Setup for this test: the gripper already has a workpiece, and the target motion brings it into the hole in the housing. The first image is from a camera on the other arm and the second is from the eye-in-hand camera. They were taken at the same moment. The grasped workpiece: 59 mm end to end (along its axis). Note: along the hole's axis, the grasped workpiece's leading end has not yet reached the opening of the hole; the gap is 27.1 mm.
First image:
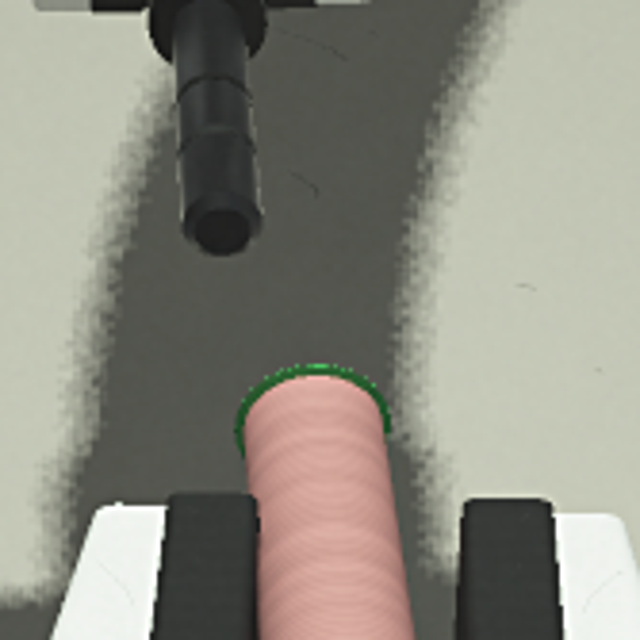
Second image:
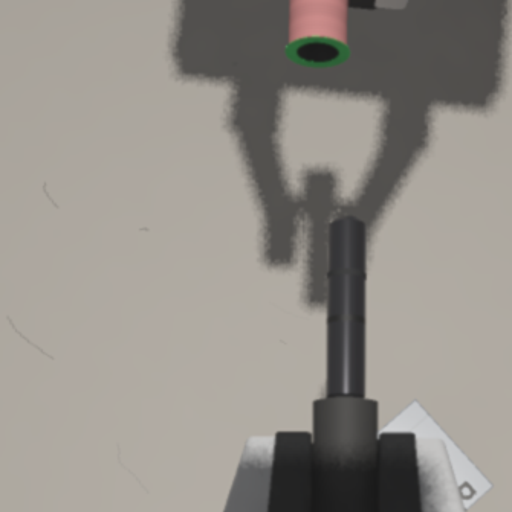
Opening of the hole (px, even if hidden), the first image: (312, 427)
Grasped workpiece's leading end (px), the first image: (222, 232)
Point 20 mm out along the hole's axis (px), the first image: (294, 262)
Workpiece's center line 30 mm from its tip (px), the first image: (207, 24)
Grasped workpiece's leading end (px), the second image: (347, 220)
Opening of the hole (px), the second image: (317, 52)
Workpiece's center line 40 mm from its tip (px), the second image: (345, 464)
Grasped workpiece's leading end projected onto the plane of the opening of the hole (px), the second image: (349, 57)
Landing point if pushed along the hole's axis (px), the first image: (238, 451)
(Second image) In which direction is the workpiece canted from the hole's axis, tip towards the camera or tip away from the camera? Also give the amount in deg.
Away, 4 deg
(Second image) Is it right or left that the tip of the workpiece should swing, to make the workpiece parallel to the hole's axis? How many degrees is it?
0 deg
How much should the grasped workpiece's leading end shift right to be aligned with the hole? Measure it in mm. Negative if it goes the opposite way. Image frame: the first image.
5.2
